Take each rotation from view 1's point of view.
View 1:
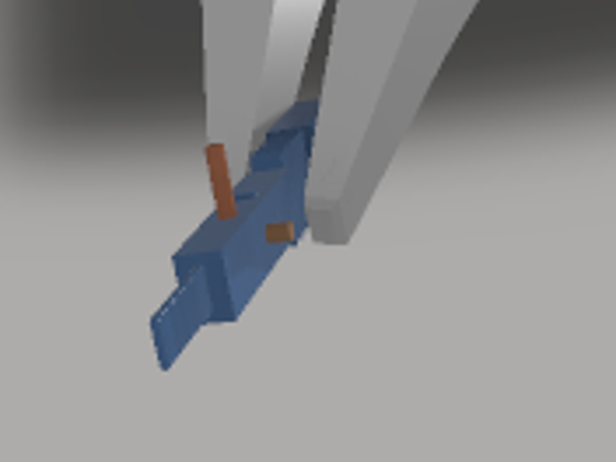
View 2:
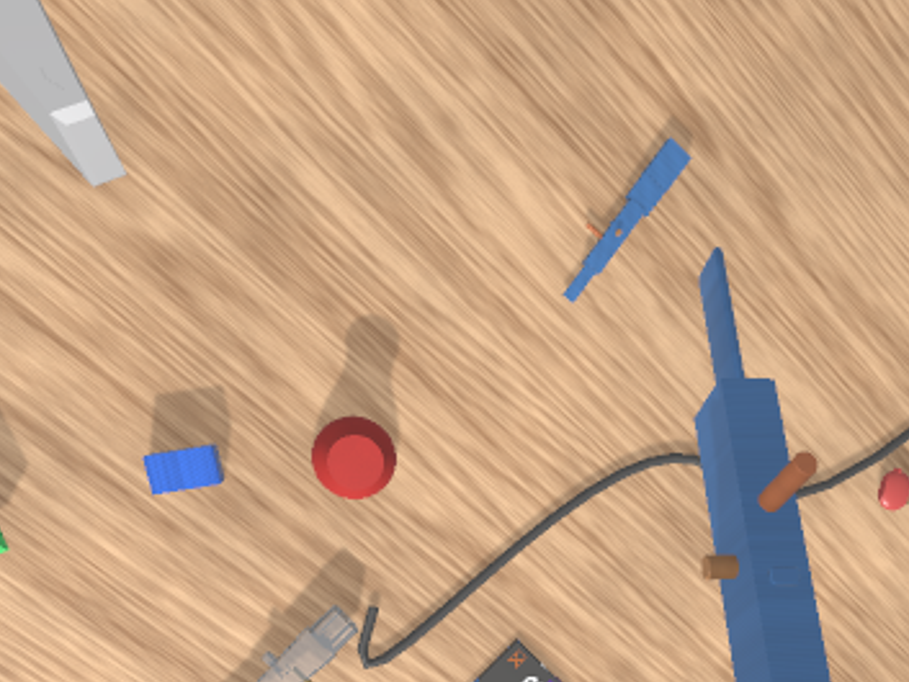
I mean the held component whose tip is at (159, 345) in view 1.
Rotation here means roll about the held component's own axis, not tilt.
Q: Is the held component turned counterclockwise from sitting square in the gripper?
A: yes
